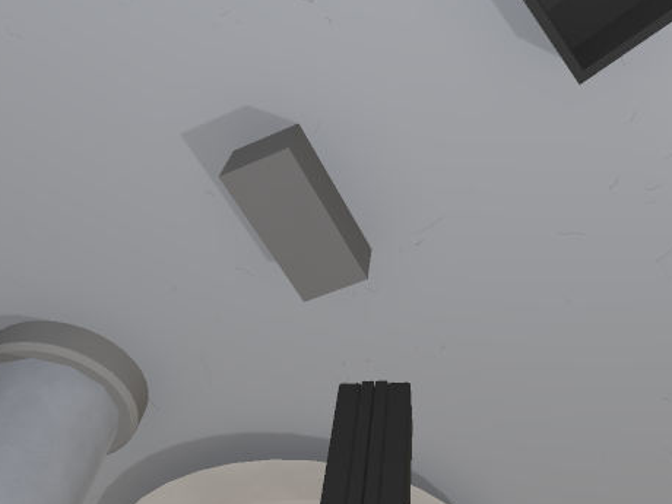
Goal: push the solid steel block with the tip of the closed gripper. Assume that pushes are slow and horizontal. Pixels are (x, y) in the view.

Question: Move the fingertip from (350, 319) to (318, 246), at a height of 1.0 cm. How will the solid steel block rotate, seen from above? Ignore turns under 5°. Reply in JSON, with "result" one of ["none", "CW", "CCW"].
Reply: {"result": "none"}
